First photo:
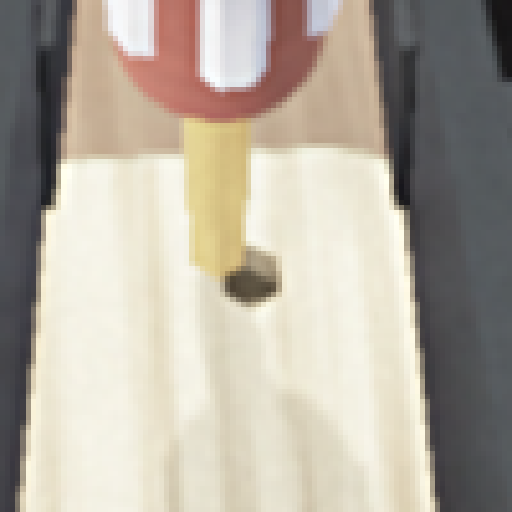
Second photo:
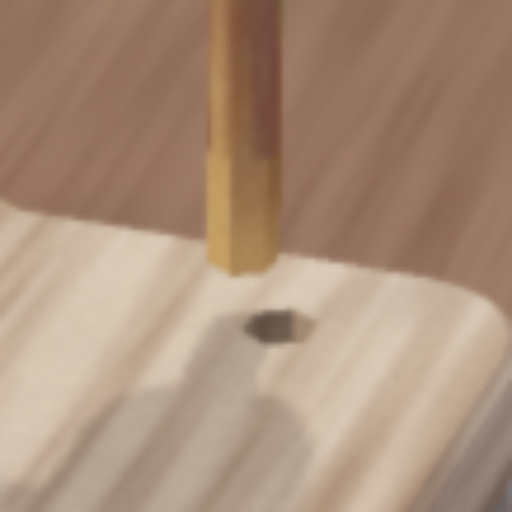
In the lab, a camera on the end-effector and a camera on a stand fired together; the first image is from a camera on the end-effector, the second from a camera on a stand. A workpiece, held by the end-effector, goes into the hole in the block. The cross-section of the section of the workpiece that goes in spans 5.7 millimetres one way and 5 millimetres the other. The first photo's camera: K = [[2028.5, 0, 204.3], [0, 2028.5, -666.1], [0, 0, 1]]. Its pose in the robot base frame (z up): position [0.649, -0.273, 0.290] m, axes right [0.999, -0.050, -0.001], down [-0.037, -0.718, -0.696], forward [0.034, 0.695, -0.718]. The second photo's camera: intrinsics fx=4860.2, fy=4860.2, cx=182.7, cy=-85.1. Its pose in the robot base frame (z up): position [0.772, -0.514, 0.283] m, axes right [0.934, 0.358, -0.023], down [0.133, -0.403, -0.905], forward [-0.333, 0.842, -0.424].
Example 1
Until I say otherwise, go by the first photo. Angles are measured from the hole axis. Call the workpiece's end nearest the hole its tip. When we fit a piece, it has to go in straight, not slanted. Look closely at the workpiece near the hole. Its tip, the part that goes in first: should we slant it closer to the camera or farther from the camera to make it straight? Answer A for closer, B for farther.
B
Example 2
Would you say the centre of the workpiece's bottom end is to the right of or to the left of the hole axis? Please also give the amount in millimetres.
3.3 mm left
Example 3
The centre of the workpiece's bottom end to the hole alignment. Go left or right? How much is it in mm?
3.3 mm right
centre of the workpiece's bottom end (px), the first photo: x=216, y=250
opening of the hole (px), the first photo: x=251, y=276
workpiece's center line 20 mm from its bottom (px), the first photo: x=217, y=148
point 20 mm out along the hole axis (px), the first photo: x=255, y=192
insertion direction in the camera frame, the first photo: [0.00, 0.70, 0.72]
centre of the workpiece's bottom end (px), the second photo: x=243, y=263
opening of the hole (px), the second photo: x=279, y=326
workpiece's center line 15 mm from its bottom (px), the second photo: x=245, y=87
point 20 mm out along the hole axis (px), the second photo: x=276, y=98
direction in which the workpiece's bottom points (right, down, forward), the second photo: [0.00, 0.93, 0.37]
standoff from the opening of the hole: 4.6 mm
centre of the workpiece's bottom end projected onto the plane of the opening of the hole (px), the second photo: x=244, y=315
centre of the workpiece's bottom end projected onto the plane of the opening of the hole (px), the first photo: x=216, y=268
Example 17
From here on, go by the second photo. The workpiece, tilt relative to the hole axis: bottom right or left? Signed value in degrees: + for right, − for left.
-1
